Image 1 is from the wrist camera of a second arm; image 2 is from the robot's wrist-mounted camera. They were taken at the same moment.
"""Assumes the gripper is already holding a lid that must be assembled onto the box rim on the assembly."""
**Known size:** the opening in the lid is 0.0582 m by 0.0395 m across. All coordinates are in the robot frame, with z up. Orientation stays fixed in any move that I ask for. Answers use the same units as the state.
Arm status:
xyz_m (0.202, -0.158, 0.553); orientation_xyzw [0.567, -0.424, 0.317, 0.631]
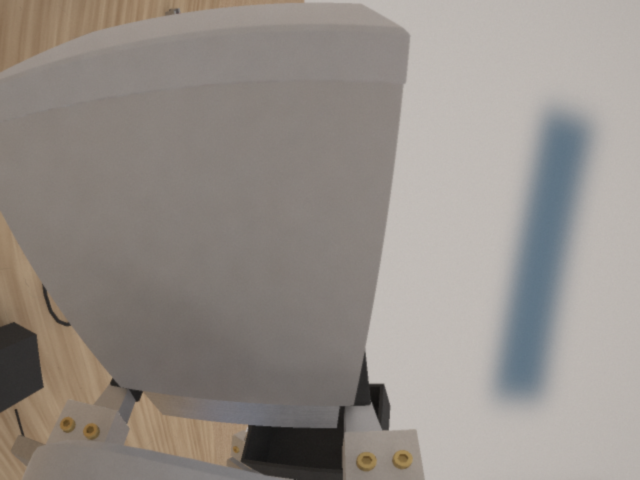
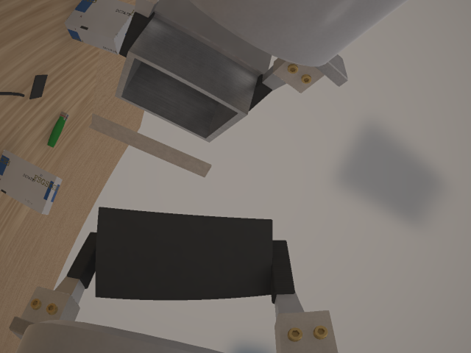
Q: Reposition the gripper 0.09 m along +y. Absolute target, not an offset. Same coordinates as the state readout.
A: (0.202, -0.068, 0.553)
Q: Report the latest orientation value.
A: [0.567, -0.424, 0.317, 0.631]
